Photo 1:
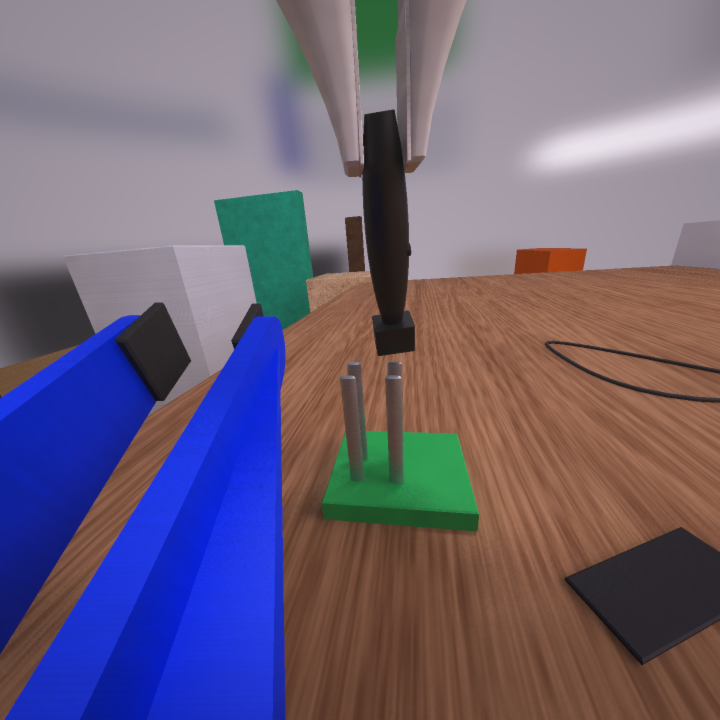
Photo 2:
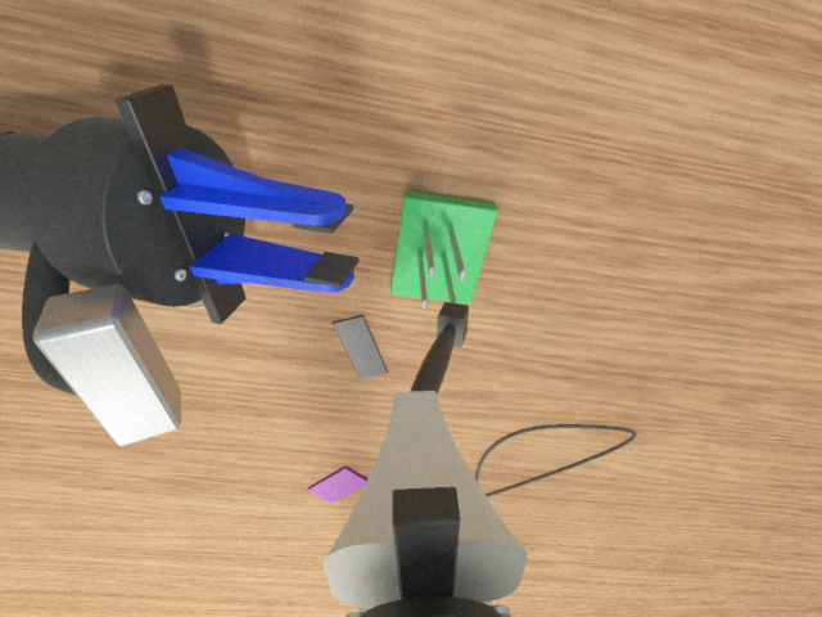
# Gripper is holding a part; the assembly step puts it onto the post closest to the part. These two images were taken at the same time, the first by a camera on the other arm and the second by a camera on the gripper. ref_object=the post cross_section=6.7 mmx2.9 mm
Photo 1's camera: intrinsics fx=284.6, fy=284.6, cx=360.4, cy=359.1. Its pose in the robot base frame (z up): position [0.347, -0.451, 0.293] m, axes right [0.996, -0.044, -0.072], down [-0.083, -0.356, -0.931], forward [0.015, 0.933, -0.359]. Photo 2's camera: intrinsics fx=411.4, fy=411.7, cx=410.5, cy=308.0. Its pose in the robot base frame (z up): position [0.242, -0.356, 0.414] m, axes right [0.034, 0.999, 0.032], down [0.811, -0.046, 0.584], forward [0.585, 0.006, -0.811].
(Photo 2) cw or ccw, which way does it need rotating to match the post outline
cw
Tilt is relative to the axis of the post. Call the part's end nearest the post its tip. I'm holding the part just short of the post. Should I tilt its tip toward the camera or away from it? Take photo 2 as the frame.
Toward the camera.
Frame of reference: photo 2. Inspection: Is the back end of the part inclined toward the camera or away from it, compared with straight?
The back end is inclined 8° toward the camera.
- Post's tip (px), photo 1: (394, 361)
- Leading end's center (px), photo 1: (394, 345)
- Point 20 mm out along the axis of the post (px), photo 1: (393, 318)
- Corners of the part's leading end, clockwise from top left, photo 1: (374, 339), (409, 334), (415, 351), (377, 356)
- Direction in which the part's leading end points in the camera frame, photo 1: [0.13, 0.75, 0.65]
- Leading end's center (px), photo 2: (455, 317)
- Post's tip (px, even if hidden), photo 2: (454, 307)
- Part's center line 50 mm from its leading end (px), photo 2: (427, 383)
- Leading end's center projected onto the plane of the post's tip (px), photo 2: (454, 307)
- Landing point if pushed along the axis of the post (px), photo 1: (394, 361)
